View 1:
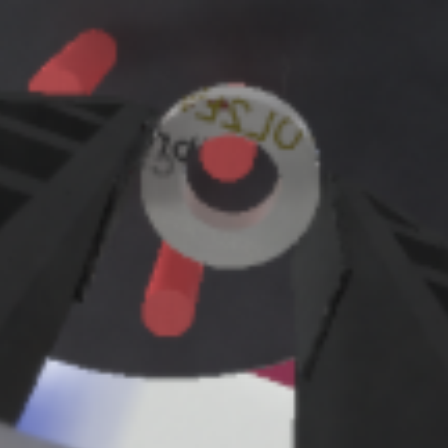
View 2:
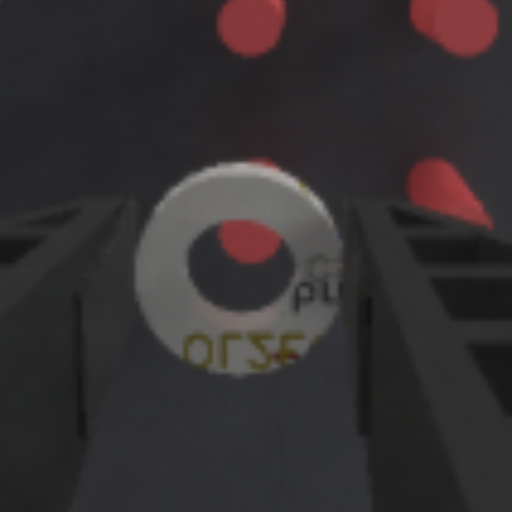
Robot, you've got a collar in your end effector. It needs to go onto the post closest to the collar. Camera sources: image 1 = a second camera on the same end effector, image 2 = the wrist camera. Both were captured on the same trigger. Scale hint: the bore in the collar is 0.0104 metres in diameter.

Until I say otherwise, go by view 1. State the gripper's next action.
It's lined up and straight, so slide it straight on.
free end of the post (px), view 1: (227, 155)
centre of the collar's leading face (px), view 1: (232, 168)
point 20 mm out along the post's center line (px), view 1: (215, 218)
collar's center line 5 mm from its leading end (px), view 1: (230, 183)
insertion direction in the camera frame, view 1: [0.01, -0.20, 0.98]
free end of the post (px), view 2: (251, 233)
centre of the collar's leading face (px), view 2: (241, 259)
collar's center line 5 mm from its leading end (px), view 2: (239, 274)
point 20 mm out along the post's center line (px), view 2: (242, 293)
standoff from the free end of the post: 6.5 mm
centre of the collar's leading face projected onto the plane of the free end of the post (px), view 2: (244, 242)
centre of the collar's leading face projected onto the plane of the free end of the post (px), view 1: (235, 150)
